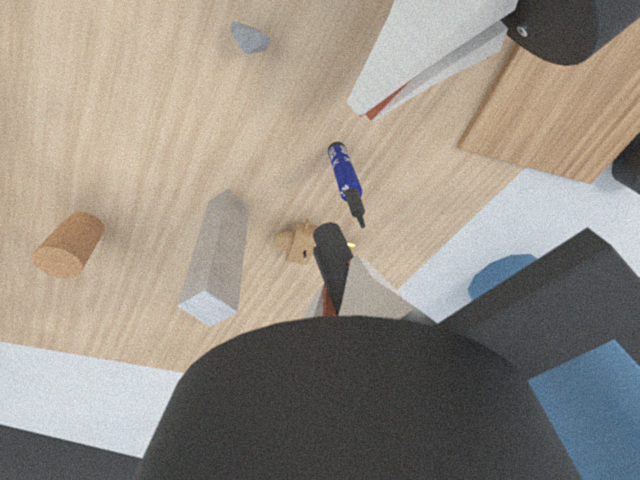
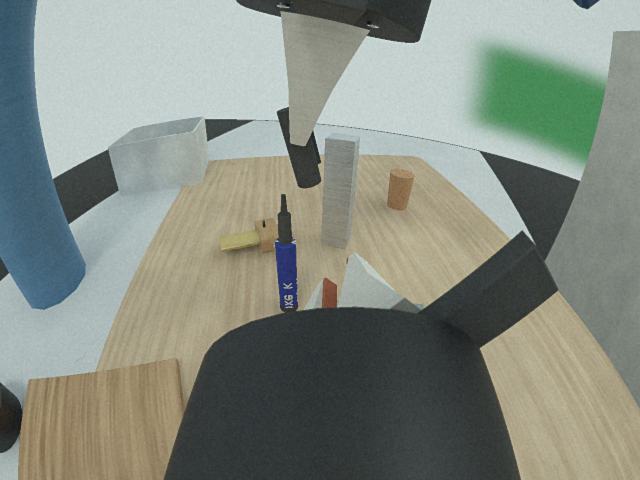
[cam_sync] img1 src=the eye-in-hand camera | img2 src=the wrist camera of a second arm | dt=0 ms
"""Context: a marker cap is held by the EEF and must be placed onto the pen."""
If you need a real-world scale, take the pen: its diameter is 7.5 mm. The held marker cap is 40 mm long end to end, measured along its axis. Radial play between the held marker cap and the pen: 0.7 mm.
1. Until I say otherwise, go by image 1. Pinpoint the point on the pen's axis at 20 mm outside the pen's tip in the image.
[373, 256]
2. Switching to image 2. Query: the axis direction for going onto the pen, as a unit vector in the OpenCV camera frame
[-0.03, 0.82, 0.58]
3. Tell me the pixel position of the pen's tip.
[283, 194]
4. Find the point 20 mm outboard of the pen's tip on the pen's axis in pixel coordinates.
[282, 156]
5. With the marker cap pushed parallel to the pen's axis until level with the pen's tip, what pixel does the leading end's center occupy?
[309, 185]
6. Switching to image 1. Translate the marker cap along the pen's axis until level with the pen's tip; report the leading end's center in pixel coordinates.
[325, 229]
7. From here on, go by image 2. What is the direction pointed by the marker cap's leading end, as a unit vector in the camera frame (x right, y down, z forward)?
[0.22, 0.79, 0.56]
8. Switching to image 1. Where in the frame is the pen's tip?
[363, 226]
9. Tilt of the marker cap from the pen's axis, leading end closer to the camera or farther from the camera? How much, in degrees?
closer, 12 degrees
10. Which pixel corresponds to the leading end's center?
[326, 232]
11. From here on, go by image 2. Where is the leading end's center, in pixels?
[309, 182]
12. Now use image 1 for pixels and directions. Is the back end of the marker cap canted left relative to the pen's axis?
no
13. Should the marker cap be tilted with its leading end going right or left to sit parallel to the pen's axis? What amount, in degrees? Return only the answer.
right, 9 degrees
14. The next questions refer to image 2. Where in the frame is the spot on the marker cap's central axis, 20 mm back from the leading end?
[299, 147]
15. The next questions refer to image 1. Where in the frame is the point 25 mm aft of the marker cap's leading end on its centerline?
[346, 277]
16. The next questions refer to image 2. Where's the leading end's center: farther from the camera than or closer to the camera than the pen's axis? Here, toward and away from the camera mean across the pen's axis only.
farther
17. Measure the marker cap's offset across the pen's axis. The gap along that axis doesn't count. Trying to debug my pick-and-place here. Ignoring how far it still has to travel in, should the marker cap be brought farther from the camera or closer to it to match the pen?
Closer
